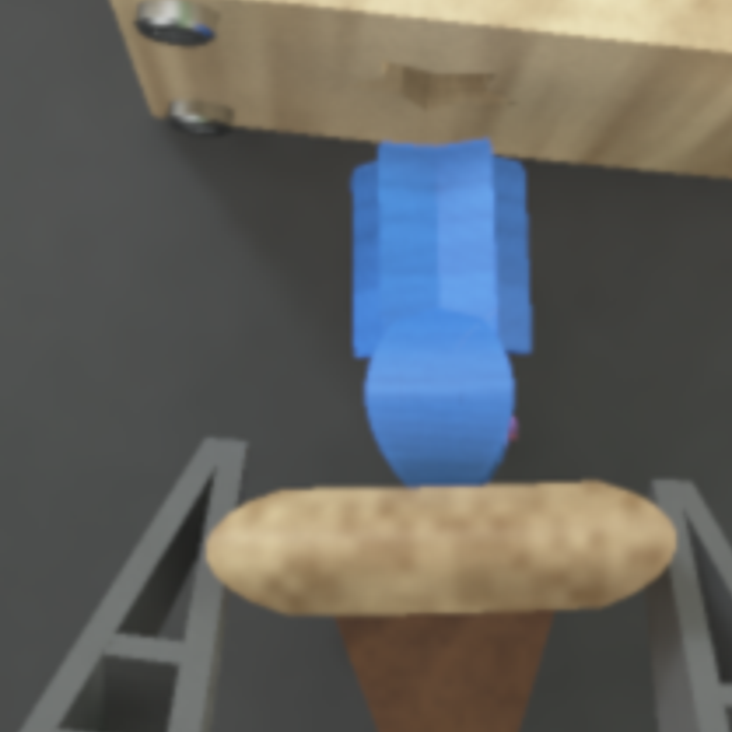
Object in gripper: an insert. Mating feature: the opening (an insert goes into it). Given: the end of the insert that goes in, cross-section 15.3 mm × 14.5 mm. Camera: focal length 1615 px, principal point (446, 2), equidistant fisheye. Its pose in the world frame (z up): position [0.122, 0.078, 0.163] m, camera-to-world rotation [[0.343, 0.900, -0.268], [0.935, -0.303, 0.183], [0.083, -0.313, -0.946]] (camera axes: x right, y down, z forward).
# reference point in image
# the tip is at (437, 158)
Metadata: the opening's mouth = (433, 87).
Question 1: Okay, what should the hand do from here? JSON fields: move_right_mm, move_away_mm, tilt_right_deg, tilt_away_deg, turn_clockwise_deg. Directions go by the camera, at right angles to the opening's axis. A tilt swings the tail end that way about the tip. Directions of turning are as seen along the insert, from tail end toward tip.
{"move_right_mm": -0.9, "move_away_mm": 2.1, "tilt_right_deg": -7, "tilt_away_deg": 2, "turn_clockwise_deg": 7}
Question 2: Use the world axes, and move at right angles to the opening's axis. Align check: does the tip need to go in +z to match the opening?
No
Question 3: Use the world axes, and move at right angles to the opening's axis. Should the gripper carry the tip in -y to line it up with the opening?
Yes
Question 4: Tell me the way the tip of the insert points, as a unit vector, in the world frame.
[-0.95, 0.32, -0.04]
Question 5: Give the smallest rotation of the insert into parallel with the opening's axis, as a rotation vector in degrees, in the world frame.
[1, 2, -6]
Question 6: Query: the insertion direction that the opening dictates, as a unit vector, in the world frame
[-0.90, 0.43, 0.00]
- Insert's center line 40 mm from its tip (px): (448, 622)
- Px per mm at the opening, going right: 11.1
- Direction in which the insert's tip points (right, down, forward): [-0.02, -0.94, 0.35]
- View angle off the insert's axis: 75°
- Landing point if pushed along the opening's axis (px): (444, 82)
